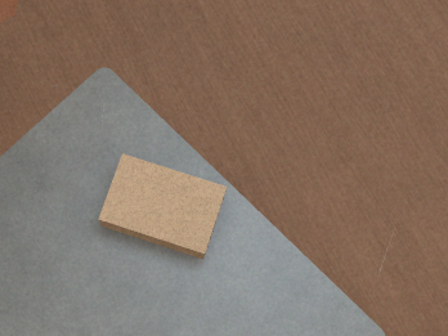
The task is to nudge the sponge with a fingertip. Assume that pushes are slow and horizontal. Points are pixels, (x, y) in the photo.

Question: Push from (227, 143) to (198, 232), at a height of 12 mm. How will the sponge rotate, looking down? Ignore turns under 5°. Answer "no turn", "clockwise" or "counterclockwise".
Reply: clockwise
